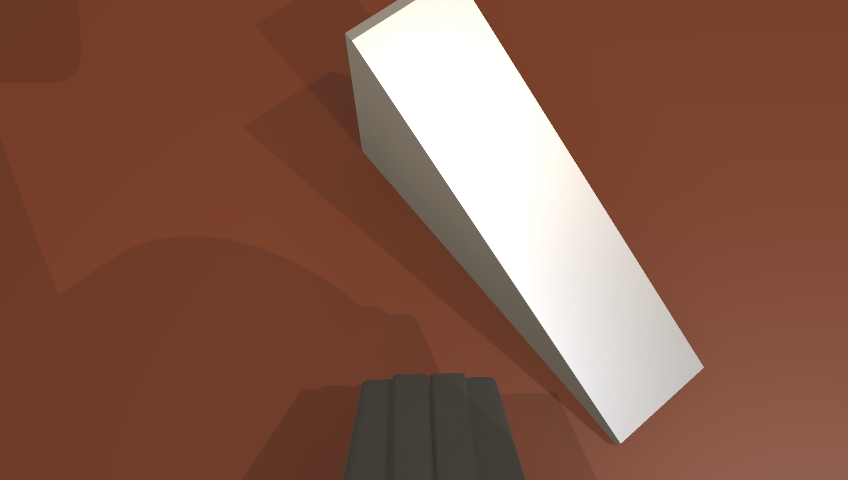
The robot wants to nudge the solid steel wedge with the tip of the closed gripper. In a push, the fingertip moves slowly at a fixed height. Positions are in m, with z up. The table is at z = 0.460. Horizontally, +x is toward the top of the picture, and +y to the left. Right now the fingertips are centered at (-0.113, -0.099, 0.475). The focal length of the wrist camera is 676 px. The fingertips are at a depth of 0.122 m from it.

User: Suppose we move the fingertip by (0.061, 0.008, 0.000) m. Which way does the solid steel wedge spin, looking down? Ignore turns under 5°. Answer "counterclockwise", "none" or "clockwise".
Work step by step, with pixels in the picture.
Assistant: The push goes from (428, 419) to (389, 124).
In the picture, it goes mostly up.
The center of mass is at (491, 186).
The push's line passes left of the center of mass.
Pushing up, left of the center of mass, turns it clockwise.
Answer: clockwise

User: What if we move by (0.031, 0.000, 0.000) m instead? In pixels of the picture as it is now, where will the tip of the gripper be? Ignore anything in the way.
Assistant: (428, 256)

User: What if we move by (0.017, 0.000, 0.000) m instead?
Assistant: (428, 327)

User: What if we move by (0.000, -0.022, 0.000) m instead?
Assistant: (548, 419)
